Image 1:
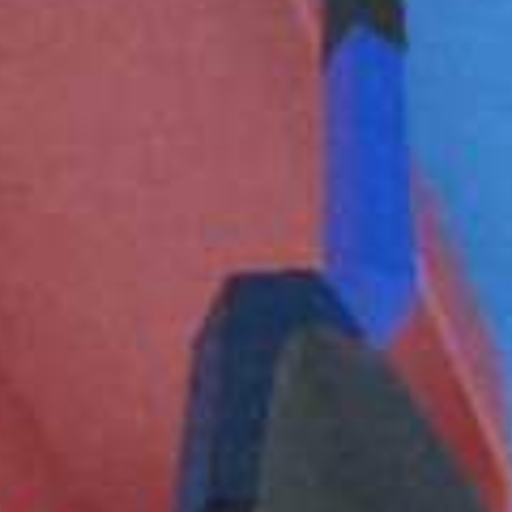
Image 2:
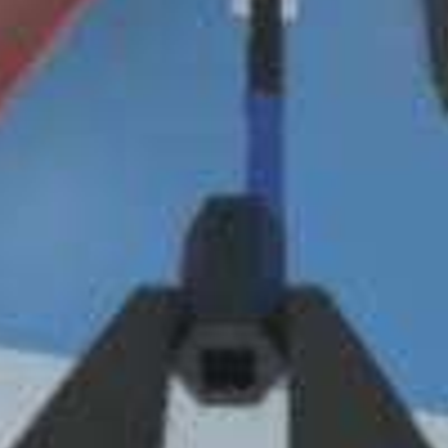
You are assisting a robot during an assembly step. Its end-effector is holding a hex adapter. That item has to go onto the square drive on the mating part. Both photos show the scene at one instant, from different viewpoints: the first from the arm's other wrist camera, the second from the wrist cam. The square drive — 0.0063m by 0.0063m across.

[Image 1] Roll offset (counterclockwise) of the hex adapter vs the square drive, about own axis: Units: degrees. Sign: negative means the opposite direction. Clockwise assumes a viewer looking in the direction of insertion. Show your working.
Across its leading end, its midline runs from x=210, y=304 to x=345, y=360
Matched to the square drive, that would run from x=213, y=300 to x=342, y=363
So it's rolled about 4° counterclockwise
Answer: 4

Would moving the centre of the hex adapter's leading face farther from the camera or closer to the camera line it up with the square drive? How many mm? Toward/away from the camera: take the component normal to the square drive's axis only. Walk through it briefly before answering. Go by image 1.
Image 1: leading end at x=278, y=332, square drive at x=369, y=304
Image 2: leading end at x=235, y=231, square drive at x=263, y=256
Let g be the gap along the axis, d the offset away from image 1's camera, and s the offset to the right in image 1
s ≈ -7.7 mm
In image 1 it looks 2.2 mm out along the axis: 0.53 g + 0.85 d + 0.04 s = 2.2
In image 2 it looks -4.1 mm across the axis (right is positive): -0.9 d + 0.44 s = -4.1
Solving: g = 3.5 mm, d = 0.8 mm
Answer: Closer, 0.8 mm

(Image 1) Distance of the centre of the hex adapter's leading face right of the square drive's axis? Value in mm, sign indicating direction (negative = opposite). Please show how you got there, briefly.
Leading end at x=278, y=332, square drive at x=369, y=304
Gap along the axis ≈ 3.3 mm
Pushed straight on, it lands at x=280, y=311
Its miss has a component of 89.8 px left
Scale that way ≈ 11.7 px/mm
Offset = 89.8 / 11.7 = 7.7 mm
Answer: -7.7
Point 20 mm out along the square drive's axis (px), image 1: x=373, y=443
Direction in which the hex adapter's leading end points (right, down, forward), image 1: [0.00, -0.61, 0.79]
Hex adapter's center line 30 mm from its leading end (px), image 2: x=228, y=368
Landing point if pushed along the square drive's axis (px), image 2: x=235, y=219

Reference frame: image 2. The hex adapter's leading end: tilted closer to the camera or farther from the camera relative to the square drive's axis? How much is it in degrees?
0°
